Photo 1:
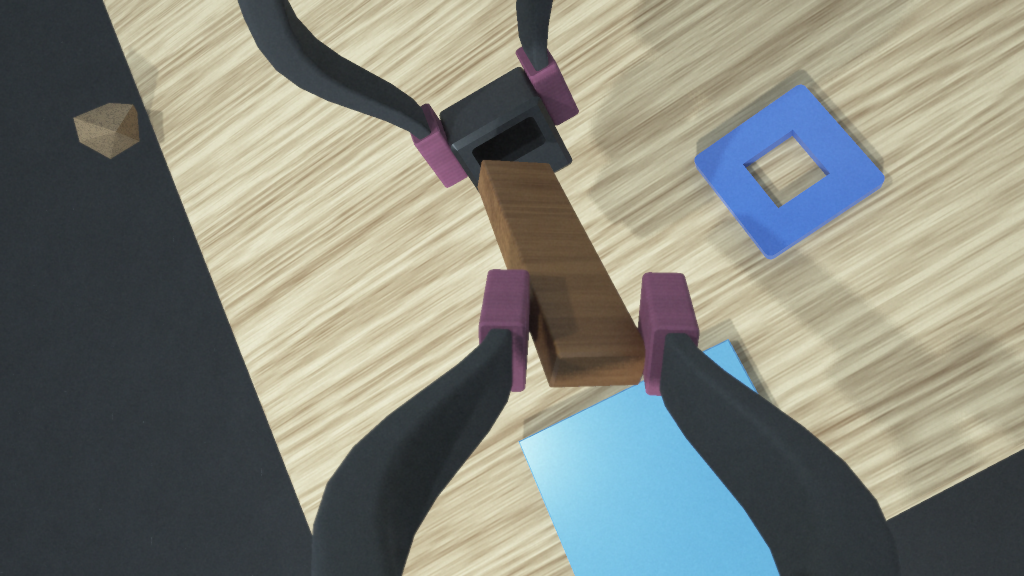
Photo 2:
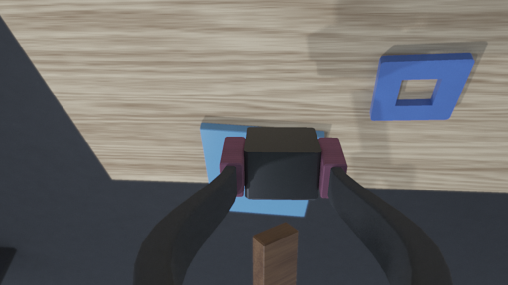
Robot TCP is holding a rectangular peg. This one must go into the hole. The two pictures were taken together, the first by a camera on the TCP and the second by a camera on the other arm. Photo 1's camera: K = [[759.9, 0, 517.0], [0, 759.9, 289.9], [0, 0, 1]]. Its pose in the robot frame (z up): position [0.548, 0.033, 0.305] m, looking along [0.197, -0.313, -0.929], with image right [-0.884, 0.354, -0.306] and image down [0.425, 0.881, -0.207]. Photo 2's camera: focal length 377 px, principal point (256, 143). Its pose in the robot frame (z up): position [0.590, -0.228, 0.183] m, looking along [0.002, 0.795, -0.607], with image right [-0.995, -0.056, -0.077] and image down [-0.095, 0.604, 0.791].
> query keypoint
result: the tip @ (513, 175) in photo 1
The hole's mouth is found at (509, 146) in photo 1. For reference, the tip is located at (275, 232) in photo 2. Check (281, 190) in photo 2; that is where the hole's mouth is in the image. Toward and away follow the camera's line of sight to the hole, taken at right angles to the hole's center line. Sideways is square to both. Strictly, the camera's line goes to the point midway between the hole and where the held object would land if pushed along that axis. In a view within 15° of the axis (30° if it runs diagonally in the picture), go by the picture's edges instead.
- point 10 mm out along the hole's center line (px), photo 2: (280, 209)
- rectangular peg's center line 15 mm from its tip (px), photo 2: (275, 259)
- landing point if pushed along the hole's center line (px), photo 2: (276, 194)
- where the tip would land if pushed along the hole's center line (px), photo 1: (497, 141)

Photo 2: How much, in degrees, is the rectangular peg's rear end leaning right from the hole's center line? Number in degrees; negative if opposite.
0

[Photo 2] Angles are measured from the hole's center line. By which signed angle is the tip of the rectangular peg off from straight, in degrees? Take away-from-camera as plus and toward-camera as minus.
+3°

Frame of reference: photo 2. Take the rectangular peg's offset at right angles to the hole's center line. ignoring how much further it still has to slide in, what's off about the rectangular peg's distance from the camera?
it's too close

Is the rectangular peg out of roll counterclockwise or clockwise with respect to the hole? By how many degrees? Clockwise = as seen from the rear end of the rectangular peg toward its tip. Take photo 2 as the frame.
37 deg clockwise

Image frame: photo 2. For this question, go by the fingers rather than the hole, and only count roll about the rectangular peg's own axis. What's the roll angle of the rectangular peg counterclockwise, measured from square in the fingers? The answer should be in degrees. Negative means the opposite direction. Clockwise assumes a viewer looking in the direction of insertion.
-11

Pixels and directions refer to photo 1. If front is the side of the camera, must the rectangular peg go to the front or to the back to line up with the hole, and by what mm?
To the back, 3.4 mm.

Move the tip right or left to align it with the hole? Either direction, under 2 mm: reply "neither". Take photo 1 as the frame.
right
